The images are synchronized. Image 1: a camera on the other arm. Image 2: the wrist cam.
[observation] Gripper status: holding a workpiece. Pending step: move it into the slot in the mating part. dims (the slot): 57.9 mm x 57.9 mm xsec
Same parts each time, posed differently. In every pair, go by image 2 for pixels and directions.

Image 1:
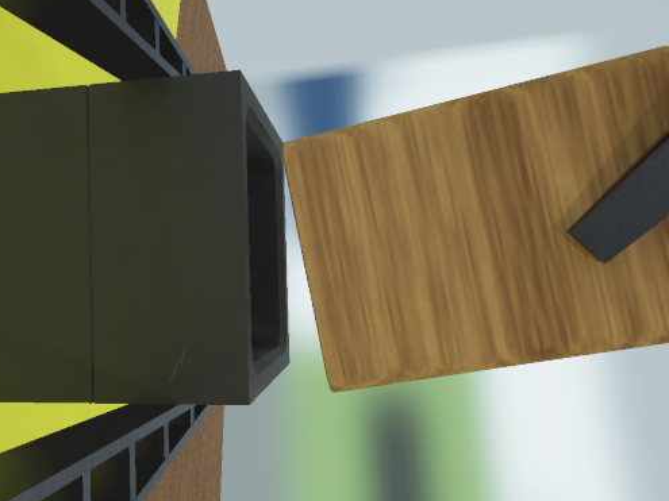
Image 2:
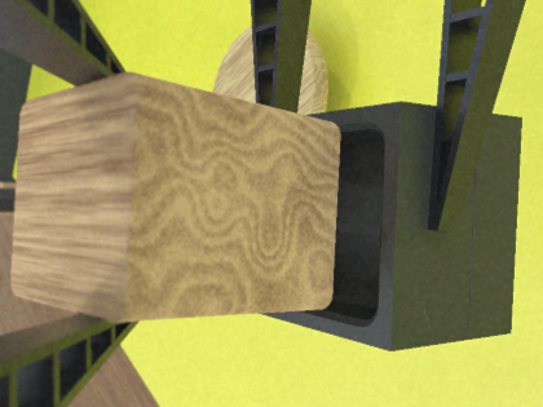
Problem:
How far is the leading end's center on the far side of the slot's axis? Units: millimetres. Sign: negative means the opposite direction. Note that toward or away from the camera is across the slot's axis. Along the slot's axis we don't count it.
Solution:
6
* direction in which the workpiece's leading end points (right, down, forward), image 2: [0.79, 0.05, 0.61]

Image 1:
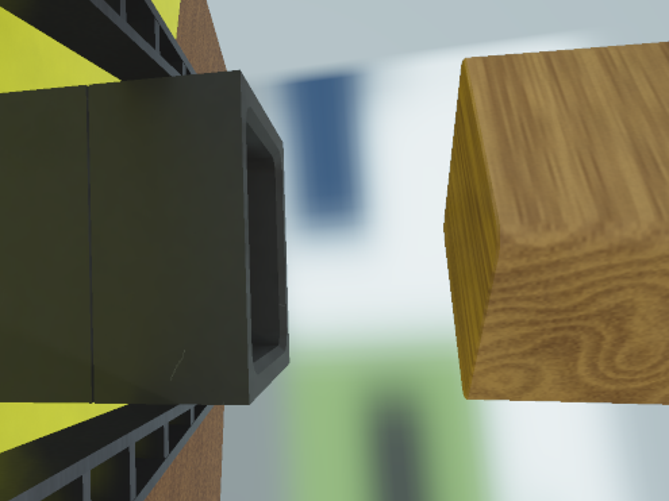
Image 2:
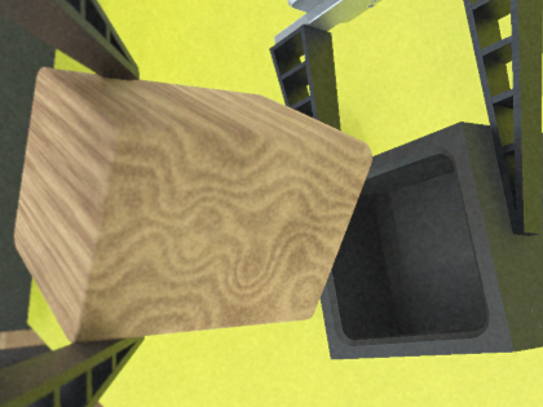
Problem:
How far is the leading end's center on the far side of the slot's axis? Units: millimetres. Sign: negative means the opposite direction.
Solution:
4
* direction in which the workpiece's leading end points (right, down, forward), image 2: [0.88, 0.00, 0.47]

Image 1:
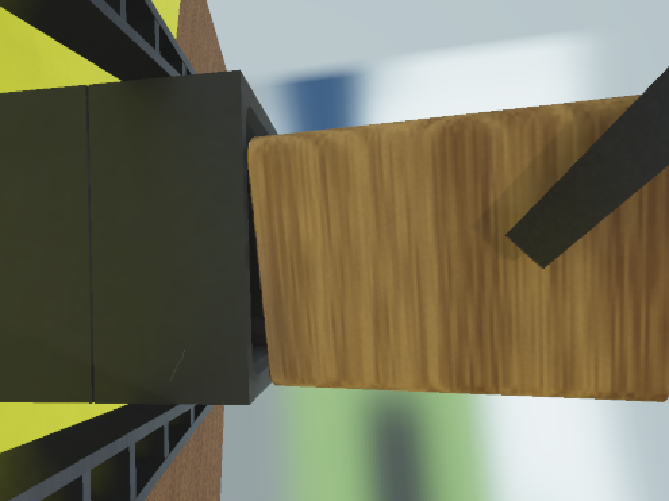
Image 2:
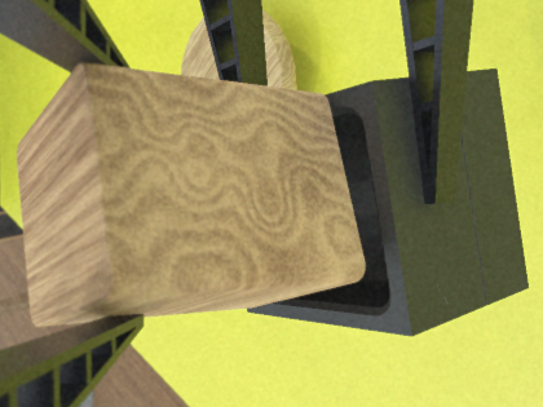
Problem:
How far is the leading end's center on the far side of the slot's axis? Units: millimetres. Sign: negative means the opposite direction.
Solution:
0
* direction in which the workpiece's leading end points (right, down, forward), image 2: [0.88, 0.00, 0.47]

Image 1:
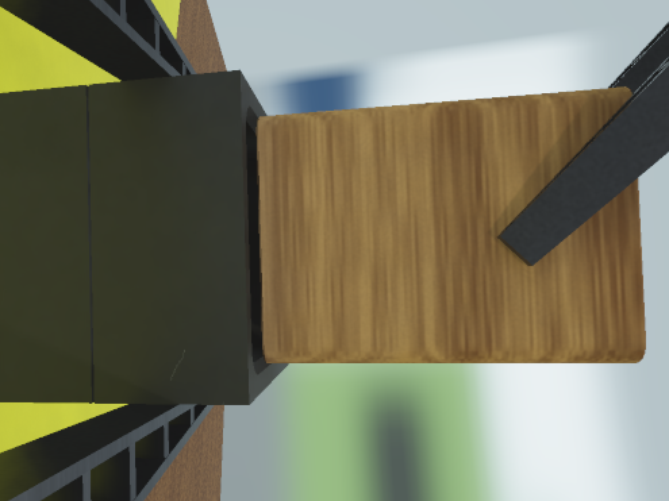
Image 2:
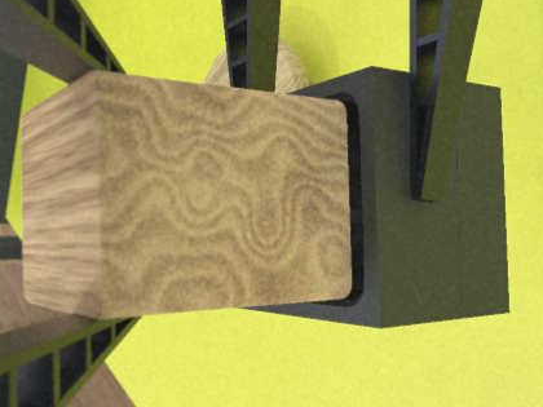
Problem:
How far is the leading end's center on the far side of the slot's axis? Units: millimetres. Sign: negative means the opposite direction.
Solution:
0
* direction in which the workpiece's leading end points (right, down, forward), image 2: [0.88, 0.00, 0.47]

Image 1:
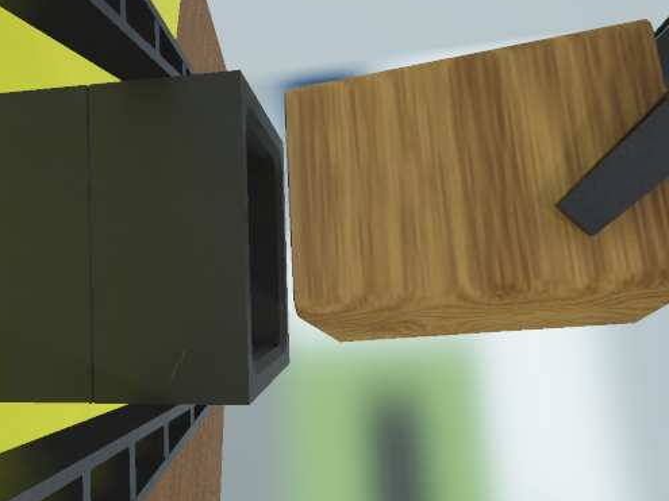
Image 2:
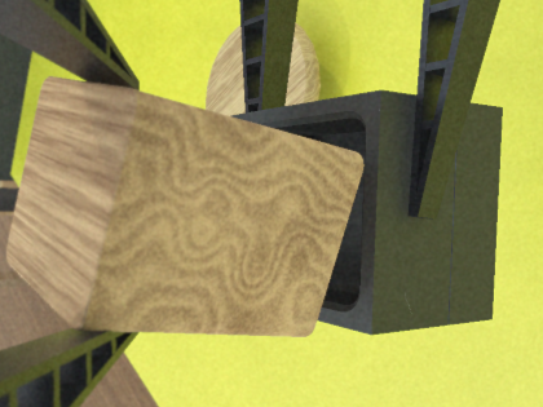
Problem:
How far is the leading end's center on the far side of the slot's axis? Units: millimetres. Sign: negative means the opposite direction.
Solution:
-4
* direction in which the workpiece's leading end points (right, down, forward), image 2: [0.84, 0.12, 0.53]

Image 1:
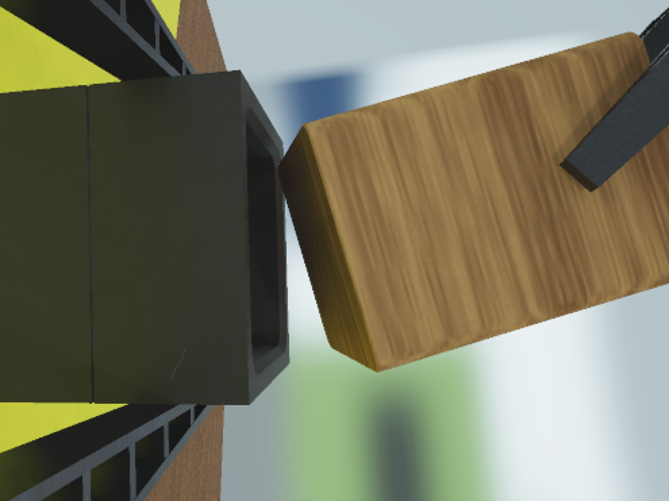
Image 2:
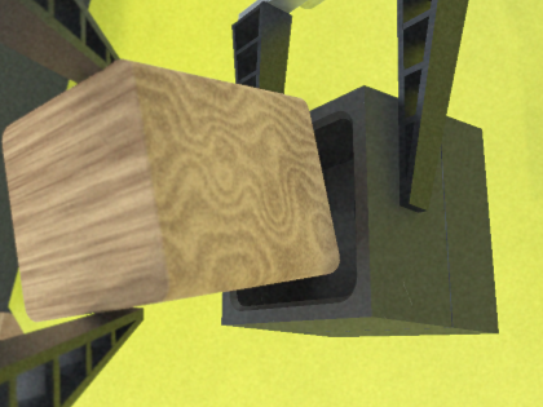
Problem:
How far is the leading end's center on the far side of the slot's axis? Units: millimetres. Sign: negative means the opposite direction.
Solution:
4
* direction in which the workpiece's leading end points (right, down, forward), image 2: [0.72, -0.03, 0.69]
